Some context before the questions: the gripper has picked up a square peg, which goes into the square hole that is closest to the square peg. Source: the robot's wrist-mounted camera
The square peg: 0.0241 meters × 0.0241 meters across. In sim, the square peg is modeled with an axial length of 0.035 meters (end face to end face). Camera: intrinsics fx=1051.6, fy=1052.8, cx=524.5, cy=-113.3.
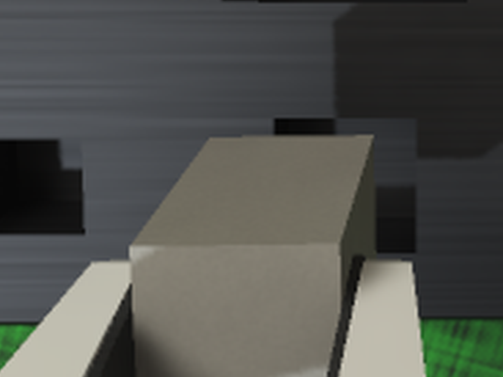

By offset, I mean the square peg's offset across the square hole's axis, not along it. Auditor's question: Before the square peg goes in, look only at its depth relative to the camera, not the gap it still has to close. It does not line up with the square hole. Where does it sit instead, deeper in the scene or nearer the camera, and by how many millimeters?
Nearer the camera, 4 mm

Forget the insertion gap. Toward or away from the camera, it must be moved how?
Away from the camera

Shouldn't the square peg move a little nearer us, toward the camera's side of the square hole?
No

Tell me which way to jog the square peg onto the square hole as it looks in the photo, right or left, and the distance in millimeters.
Right, 6 millimeters

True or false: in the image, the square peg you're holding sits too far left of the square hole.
True

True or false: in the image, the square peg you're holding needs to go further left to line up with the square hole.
False
